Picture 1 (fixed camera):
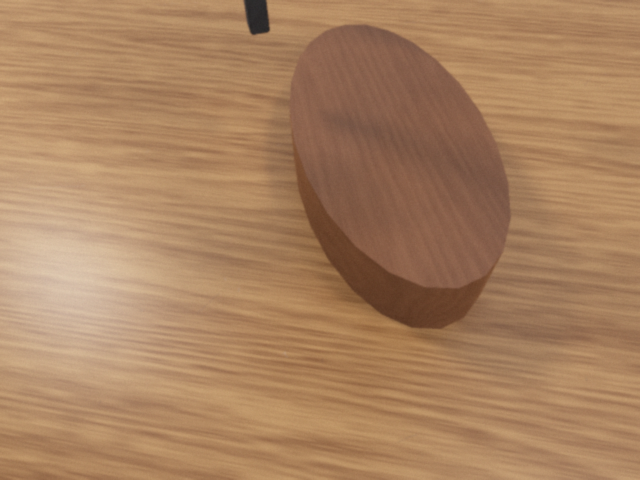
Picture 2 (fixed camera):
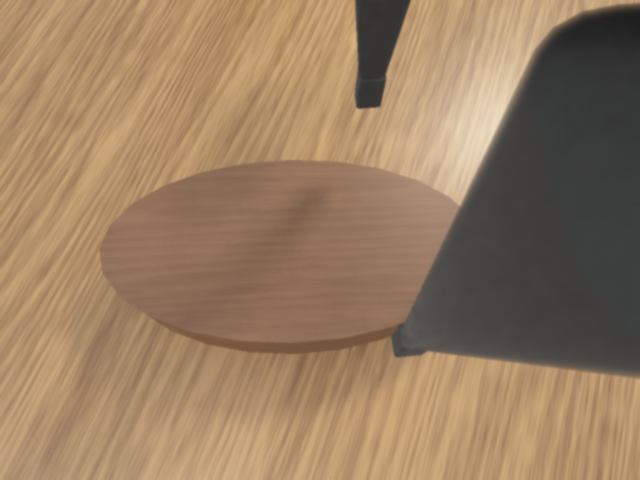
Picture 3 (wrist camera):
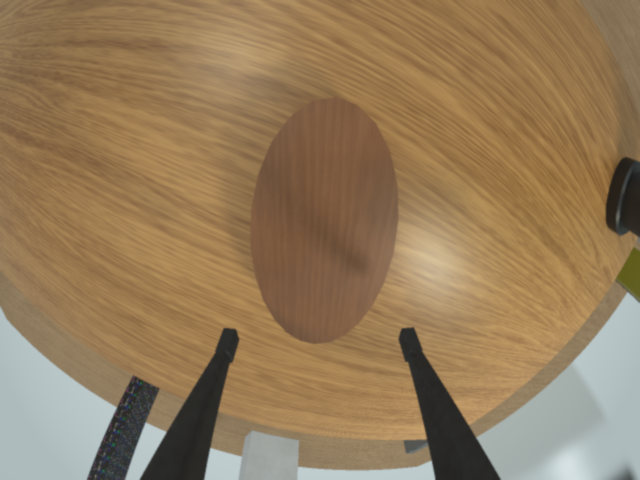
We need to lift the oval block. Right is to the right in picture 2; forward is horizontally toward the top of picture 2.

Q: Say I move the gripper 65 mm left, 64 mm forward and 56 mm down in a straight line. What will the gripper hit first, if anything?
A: The oval block
